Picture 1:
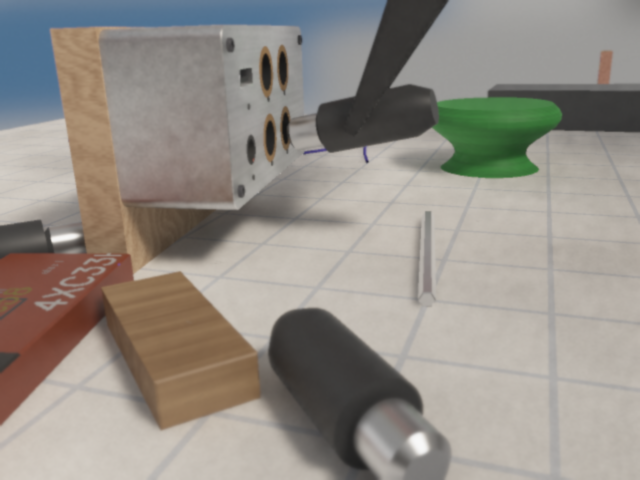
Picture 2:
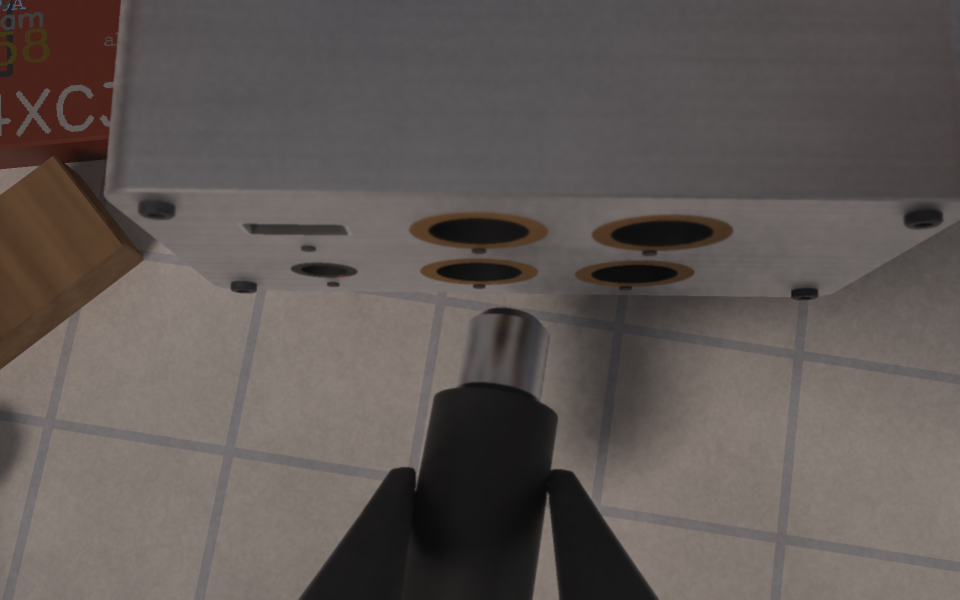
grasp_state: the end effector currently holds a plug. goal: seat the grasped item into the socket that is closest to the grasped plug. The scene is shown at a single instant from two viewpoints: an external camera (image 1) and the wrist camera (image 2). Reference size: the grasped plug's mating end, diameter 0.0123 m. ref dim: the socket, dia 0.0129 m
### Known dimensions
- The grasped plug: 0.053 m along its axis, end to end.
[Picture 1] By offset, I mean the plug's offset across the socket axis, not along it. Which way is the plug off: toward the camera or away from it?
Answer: Away from the camera, 5 mm.
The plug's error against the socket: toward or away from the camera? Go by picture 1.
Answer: Away
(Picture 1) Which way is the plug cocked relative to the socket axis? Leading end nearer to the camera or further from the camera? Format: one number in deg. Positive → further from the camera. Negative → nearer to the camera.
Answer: 11
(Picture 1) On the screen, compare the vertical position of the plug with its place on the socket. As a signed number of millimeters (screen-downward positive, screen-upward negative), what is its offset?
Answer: -1 mm
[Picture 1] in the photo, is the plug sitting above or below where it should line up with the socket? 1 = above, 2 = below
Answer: 1
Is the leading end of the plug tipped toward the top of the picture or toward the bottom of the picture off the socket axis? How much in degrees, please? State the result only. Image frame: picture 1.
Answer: down, 10°
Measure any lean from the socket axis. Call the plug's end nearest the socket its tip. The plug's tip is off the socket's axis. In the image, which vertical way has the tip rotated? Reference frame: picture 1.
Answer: Down
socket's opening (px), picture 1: (270, 138)
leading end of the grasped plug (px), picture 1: (292, 135)
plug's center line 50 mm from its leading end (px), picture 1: (425, 108)
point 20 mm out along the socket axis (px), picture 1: (324, 138)
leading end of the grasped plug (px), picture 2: (510, 319)
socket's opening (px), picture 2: (479, 272)
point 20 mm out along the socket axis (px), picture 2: (477, 406)
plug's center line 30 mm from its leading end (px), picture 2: (476, 520)
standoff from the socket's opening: 7 mm
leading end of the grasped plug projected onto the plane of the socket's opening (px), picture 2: (510, 272)
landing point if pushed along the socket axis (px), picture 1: (273, 135)
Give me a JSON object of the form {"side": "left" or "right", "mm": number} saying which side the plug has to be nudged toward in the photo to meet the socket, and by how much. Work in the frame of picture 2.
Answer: {"side": "left", "mm": 5}
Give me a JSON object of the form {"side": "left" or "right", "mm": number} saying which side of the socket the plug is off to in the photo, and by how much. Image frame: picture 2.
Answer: {"side": "right", "mm": 5}
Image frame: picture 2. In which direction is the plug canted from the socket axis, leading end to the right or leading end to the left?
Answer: right
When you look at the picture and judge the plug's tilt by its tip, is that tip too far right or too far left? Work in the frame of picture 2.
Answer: The tip is too far right.
